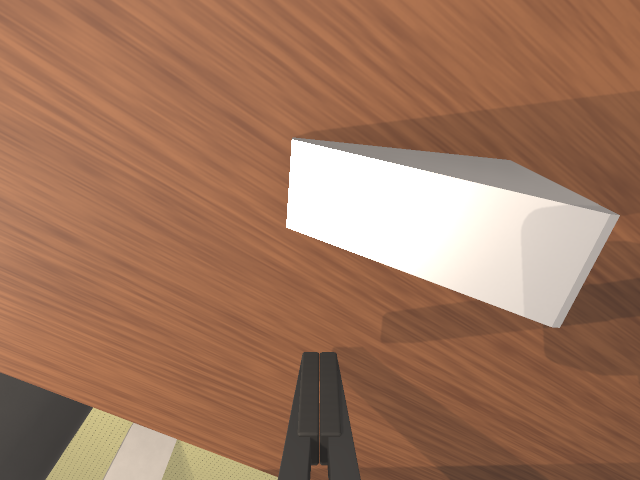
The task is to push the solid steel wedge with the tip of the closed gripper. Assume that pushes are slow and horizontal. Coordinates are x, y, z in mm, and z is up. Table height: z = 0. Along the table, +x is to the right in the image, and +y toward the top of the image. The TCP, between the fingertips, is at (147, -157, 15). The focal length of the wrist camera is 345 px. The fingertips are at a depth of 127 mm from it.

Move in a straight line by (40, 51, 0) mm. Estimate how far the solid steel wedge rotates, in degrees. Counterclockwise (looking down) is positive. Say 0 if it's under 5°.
10

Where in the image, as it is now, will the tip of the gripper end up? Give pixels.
(450, 243)
